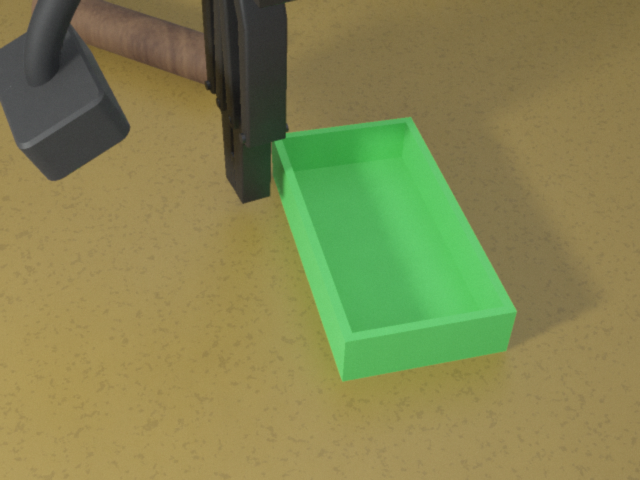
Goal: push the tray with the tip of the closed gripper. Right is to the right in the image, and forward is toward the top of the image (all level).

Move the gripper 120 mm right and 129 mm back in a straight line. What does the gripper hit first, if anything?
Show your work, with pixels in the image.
Path of the gripper's tip: (247, 186) to (534, 406)
Height above the table: 14 mm to 14 mm
After 16 mm, a finger hits the tray at (293, 195).
Answer: The tray
